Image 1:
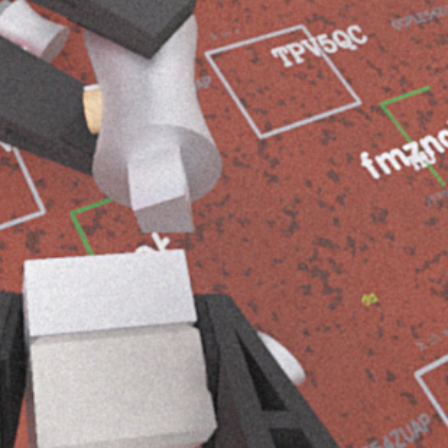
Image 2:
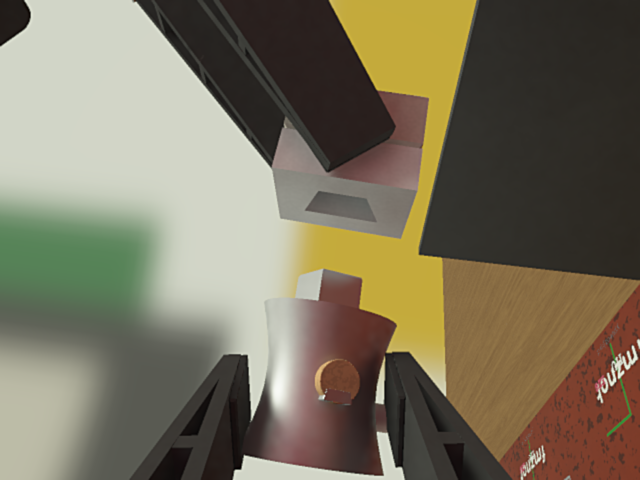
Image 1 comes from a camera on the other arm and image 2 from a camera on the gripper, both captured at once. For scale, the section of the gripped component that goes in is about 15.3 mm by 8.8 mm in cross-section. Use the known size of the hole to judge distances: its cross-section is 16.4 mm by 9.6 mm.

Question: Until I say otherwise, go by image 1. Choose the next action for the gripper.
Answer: Swing the gripped component's tail end 3° to the left and 3° toward the viewer, pivoting on its tip. Twist it 19° anticlockwise, as seen from its tail end. Move the gripped component 12.5 mm to the left and 3.9 mm toward the viewer. Then guide it straight in.
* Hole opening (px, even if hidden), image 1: (93, 288)
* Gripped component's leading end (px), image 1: (163, 218)
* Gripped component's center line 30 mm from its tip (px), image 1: (145, 72)
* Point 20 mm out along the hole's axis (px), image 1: (79, 170)
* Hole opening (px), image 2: (341, 206)
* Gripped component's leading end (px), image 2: (336, 277)
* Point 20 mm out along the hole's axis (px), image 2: (324, 294)
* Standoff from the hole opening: 11.2 mm
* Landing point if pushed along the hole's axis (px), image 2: (344, 233)
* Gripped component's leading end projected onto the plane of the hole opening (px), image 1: (175, 284)
